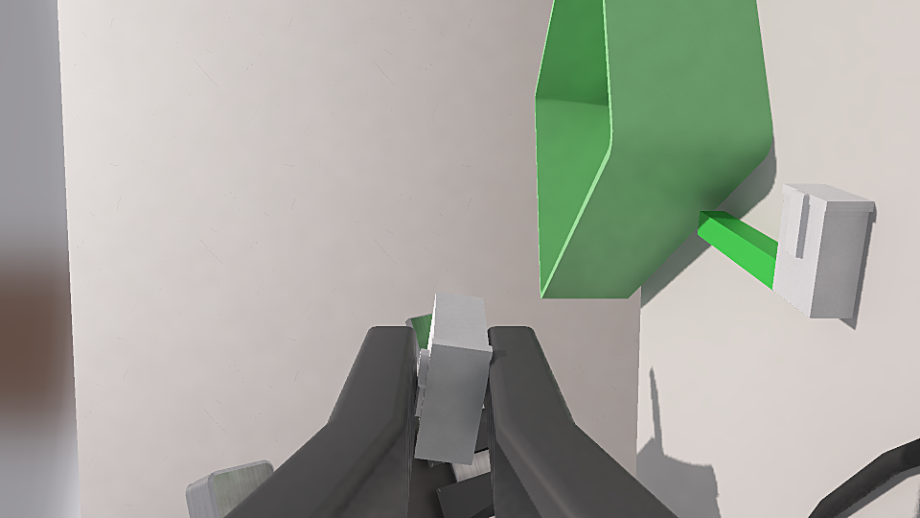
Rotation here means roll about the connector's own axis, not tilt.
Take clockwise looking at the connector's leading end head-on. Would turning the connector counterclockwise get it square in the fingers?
No
